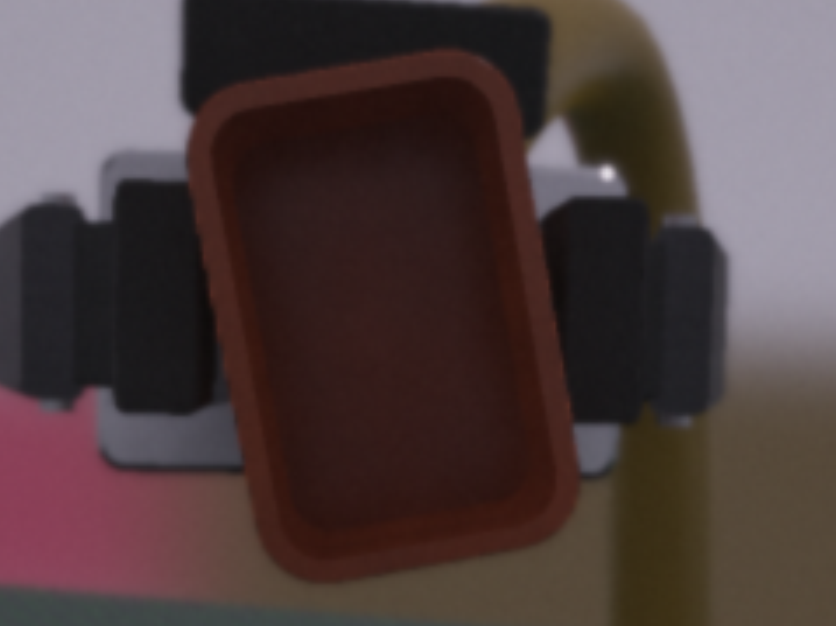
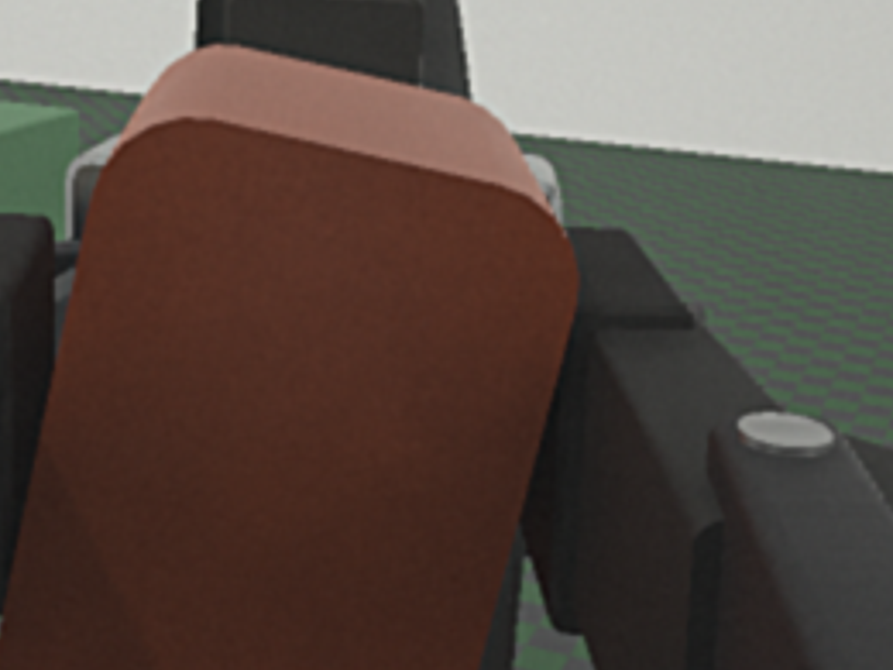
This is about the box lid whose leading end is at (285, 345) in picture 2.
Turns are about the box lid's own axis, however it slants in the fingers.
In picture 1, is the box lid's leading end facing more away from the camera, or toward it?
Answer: toward
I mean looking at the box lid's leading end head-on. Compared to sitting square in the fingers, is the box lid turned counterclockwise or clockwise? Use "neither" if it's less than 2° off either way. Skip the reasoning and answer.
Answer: counterclockwise
